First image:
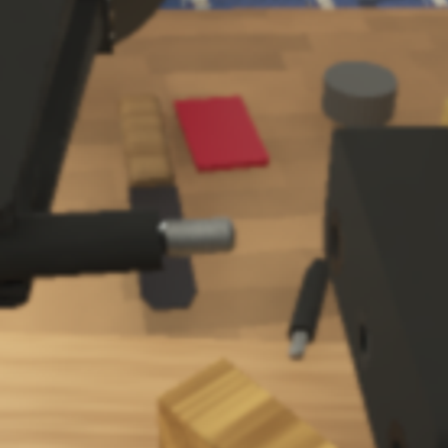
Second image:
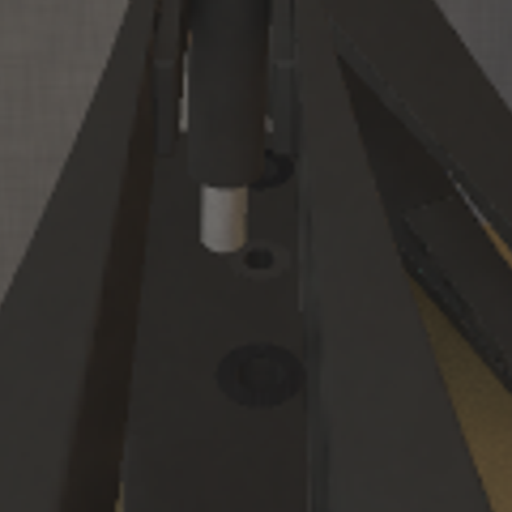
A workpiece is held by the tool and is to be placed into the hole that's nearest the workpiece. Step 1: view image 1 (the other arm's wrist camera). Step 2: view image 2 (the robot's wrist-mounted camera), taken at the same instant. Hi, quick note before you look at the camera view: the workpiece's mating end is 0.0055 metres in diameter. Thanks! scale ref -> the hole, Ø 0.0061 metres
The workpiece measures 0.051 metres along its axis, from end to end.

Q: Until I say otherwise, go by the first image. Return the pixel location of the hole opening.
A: (335, 242)
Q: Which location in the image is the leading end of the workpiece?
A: (234, 234)
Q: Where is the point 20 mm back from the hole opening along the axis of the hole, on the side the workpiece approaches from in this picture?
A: (211, 248)
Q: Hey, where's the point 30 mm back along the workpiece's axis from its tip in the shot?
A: (28, 246)
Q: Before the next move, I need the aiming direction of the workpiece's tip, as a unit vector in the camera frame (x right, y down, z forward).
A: [0.97, -0.07, 0.22]
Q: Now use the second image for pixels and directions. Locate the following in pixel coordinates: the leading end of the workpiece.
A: (224, 244)
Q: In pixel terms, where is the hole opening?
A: (260, 374)
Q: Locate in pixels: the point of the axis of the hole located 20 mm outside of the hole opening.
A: (260, 235)
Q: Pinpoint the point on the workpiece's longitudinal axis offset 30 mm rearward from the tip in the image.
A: (228, 27)
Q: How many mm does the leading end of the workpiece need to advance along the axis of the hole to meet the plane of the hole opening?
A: 16.8 mm
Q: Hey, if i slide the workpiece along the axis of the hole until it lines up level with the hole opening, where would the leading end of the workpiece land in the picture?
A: (224, 359)
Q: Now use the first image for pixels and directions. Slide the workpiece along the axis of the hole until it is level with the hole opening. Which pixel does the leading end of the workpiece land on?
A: (341, 230)
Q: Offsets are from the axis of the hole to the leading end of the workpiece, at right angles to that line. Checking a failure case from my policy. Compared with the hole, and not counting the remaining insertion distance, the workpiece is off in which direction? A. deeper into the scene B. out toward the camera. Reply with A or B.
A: B
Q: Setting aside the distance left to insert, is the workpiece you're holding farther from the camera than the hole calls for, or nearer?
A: Nearer
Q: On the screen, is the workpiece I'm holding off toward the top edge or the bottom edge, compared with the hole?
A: top
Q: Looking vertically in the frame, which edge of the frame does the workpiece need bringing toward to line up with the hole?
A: The bottom edge
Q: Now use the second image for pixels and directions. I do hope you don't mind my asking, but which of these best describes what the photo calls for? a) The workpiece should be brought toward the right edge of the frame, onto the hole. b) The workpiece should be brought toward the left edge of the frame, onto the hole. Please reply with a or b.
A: a
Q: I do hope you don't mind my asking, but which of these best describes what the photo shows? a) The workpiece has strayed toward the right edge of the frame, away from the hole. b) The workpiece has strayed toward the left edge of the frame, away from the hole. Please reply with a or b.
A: b
